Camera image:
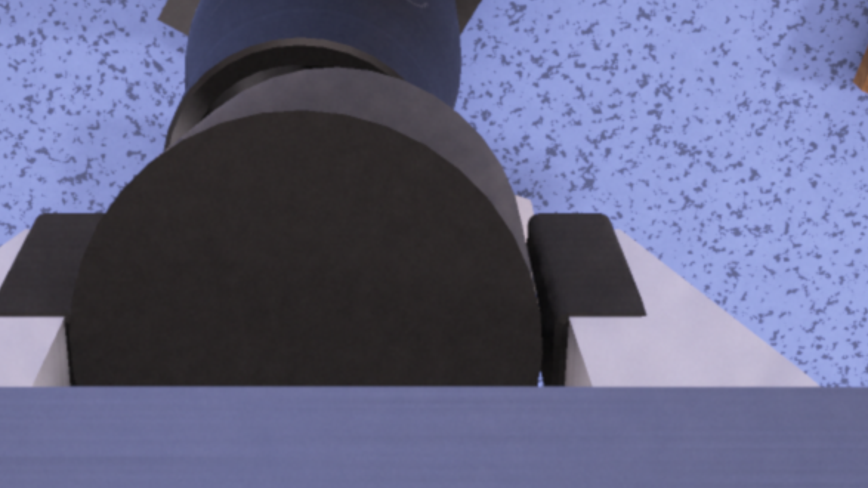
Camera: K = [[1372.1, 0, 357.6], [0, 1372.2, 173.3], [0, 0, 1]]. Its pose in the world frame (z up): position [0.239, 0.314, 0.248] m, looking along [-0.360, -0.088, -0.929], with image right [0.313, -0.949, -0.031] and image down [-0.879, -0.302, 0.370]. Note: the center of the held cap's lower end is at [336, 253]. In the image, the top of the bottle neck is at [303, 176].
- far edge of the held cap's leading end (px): [308, 427]
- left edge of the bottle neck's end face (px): [167, 157]
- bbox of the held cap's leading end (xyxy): [153, 68, 523, 429]
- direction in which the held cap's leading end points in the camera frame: [0.07, -0.19, 0.98]
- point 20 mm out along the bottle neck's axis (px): [288, 254]
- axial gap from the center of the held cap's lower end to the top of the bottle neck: 18.7 mm
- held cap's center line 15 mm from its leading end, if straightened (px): [328, 327]
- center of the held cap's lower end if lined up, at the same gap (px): [290, 249]
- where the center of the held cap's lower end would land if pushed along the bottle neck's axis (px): [344, 180]
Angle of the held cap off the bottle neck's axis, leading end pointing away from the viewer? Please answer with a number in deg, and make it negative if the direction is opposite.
11
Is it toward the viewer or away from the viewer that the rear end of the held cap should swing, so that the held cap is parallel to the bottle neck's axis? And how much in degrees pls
11° away
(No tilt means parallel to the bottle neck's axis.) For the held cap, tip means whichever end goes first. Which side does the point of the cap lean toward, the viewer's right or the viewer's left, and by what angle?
The viewer's right, 4°
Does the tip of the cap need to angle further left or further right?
Further left
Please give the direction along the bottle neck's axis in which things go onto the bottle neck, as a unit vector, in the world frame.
[0.00, 0.00, -1.00]
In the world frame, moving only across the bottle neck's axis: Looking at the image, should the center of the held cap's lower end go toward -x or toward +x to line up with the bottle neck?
-x
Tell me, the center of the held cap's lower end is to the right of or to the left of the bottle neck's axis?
right
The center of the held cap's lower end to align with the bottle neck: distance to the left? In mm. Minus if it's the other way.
4.5
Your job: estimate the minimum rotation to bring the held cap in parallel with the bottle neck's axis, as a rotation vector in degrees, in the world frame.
[6, -10, 0]
